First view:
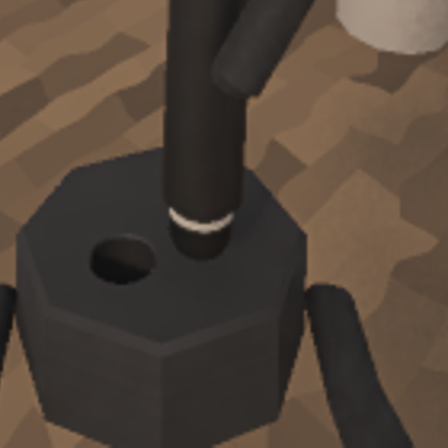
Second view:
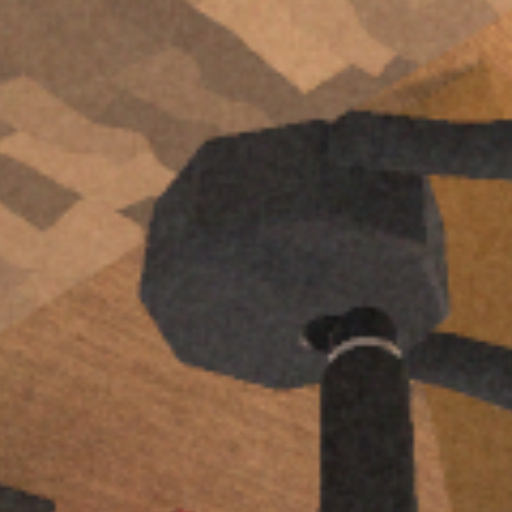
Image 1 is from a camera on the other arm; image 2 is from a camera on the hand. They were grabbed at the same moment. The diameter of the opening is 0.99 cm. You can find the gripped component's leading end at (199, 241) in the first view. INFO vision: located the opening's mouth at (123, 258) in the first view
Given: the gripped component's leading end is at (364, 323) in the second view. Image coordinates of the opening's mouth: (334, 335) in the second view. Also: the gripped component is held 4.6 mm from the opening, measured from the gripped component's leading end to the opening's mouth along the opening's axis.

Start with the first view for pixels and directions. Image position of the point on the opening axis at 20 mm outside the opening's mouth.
(122, 128)
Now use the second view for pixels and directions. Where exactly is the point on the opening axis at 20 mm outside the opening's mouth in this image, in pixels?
(331, 480)
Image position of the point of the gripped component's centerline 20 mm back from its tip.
(367, 473)
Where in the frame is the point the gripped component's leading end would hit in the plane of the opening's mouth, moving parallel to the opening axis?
(364, 292)
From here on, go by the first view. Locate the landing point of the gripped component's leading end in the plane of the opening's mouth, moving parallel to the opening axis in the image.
(199, 271)
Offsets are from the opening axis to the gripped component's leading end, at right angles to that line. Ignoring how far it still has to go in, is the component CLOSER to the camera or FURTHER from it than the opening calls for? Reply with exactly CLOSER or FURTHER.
CLOSER
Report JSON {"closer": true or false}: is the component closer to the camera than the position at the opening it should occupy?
{"closer": true}
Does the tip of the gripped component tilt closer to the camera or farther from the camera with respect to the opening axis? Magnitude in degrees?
Farther, 0.8°
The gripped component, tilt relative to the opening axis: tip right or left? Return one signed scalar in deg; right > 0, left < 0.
-2.2
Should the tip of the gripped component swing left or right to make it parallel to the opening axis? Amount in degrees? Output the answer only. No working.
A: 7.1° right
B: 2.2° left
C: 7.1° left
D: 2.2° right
D
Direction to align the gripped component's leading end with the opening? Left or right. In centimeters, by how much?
Left, 1.2 cm
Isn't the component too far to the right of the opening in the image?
Yes
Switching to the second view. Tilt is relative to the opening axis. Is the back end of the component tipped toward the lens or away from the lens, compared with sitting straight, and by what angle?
Toward the lens, 2.1°
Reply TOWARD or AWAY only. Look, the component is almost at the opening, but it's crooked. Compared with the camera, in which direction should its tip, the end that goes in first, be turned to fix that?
TOWARD
